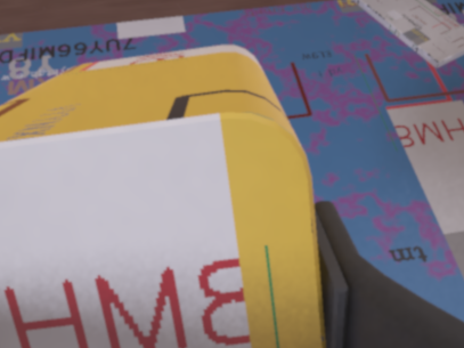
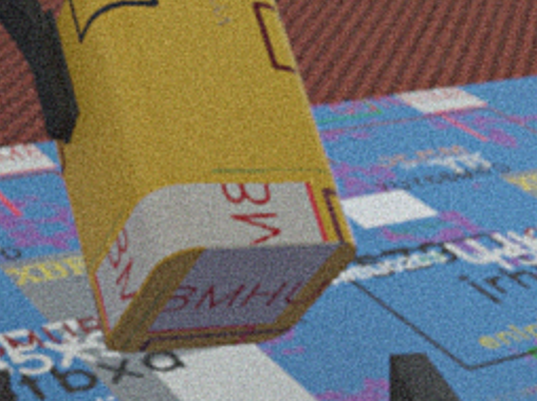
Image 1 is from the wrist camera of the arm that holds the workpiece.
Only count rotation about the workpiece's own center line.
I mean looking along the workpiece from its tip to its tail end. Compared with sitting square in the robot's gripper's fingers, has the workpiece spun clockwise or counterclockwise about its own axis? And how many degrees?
clockwise, 6°
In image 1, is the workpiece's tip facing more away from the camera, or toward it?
away
